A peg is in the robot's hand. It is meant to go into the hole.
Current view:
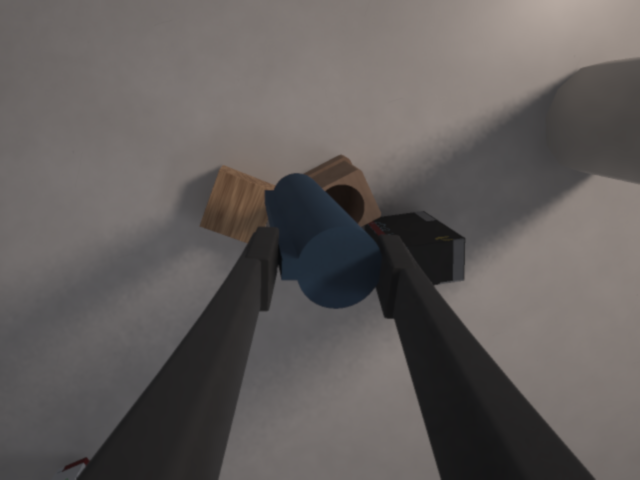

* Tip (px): (296,197)
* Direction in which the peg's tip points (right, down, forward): [-0.18, -0.31, 0.93]
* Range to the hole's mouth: 22.8 cm
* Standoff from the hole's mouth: 8.8 mm
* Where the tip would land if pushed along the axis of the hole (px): (295,193)
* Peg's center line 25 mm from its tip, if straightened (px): (300,208)
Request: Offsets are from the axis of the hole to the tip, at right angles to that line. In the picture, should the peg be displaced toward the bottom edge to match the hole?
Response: Yes
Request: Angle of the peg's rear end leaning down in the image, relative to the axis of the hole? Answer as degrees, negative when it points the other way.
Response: 0
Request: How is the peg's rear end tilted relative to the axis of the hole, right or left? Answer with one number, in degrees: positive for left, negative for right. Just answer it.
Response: -3
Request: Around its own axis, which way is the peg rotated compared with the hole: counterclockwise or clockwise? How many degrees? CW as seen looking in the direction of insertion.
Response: 30° clockwise
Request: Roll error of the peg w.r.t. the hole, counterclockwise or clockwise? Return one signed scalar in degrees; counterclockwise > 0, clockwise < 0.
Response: -30
